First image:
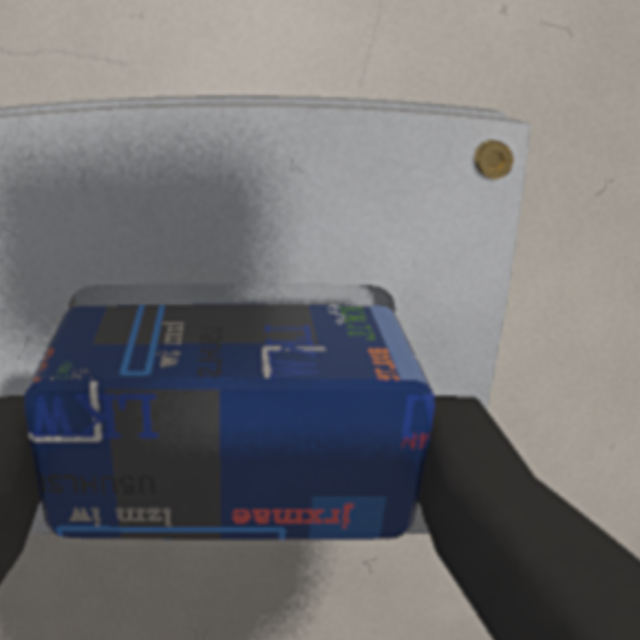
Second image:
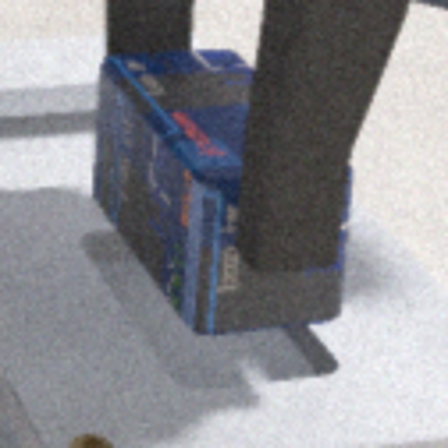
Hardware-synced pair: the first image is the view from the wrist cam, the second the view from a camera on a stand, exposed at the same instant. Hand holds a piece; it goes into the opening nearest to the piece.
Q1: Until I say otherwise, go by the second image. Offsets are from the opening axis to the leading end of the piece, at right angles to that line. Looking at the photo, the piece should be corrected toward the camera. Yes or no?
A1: Yes
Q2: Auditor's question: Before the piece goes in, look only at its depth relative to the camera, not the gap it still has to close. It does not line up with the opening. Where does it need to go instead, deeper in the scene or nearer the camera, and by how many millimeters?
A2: Nearer the camera, 1 mm
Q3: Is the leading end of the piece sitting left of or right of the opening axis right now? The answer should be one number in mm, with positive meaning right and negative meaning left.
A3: 1
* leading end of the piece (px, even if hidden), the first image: x=229, y=376
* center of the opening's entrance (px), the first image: x=232, y=359
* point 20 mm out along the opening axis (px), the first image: x=232, y=428
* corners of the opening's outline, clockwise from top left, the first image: x=66, y=286, x=398, y=285, x=381, y=430, x=82, y=430
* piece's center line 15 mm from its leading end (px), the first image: x=229, y=431
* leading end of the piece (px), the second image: x=209, y=255
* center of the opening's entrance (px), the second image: x=202, y=299
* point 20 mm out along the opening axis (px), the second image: x=211, y=175
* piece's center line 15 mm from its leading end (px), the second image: x=216, y=162
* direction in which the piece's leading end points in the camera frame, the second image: [-0.05, 0.97, 0.23]
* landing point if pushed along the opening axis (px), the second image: x=206, y=297
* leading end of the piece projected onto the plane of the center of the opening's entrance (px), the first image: x=229, y=355
